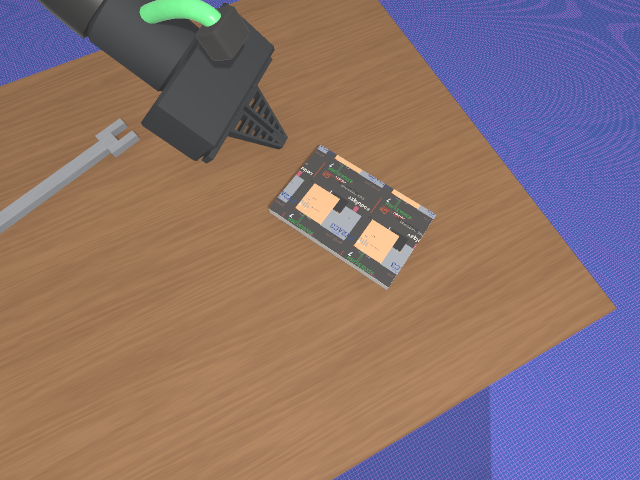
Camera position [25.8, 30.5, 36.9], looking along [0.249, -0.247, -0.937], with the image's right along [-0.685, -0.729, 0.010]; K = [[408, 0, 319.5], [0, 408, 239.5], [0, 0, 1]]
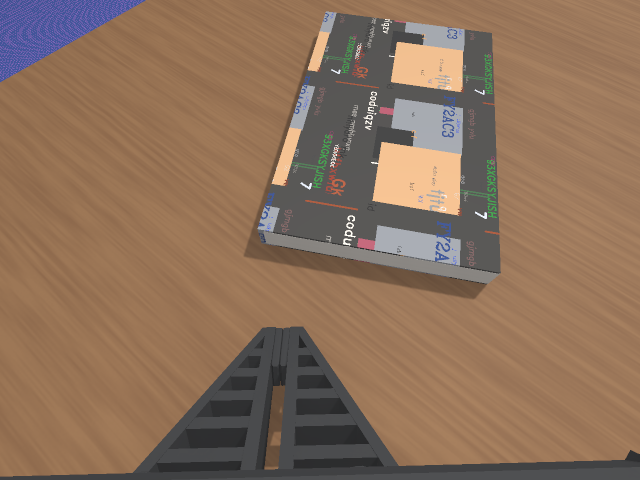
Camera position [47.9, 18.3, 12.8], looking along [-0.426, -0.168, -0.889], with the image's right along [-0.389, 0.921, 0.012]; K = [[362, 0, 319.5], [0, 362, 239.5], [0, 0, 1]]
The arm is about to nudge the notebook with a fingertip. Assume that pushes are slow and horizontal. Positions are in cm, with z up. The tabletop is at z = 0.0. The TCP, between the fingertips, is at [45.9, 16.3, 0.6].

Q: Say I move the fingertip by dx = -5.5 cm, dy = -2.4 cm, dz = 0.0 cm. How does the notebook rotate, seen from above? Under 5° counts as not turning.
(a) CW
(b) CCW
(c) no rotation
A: a

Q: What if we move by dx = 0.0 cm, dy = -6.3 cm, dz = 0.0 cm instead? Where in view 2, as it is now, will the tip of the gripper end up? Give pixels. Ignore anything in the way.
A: [126, 266]

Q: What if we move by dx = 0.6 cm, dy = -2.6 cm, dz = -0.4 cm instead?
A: [208, 326]
